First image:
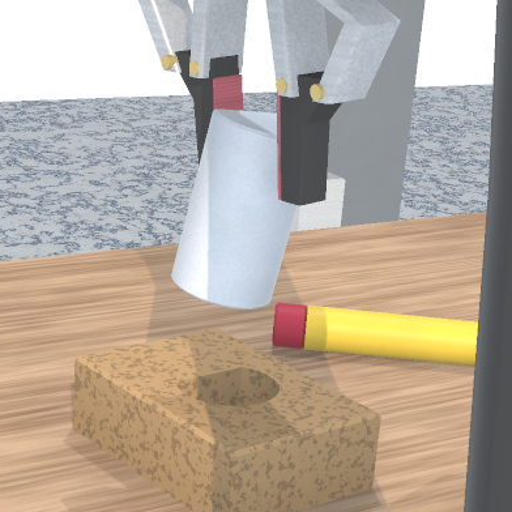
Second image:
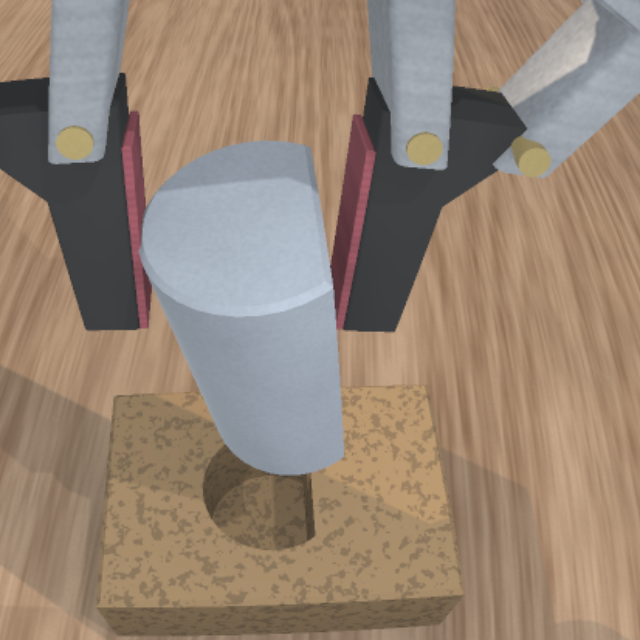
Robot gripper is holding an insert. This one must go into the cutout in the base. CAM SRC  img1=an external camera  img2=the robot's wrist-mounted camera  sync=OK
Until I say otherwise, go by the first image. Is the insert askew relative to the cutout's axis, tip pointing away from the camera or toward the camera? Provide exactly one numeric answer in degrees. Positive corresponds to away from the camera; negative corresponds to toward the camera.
1
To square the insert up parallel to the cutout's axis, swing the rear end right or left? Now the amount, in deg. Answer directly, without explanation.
10° left
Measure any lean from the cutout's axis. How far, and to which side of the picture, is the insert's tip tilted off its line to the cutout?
10° to the left
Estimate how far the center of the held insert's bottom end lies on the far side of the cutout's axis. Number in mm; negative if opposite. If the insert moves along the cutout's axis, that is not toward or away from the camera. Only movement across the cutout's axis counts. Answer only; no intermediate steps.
1.9
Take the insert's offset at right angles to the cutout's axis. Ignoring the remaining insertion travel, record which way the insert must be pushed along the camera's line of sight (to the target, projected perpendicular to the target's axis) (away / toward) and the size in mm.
Toward, 1.9 mm
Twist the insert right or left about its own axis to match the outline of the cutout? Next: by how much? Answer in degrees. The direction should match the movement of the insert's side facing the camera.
0°
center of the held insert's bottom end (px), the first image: [220, 288]
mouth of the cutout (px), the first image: [227, 384]
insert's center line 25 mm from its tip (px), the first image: [240, 216]
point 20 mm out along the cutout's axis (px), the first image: [232, 328]
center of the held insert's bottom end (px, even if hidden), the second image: [292, 402]
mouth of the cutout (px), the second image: [271, 486]
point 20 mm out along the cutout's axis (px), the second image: [271, 444]
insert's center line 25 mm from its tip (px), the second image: [279, 338]
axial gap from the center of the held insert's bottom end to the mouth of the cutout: 32.6 mm
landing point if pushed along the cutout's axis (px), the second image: [288, 477]
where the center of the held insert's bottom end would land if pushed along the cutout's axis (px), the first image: [213, 381]
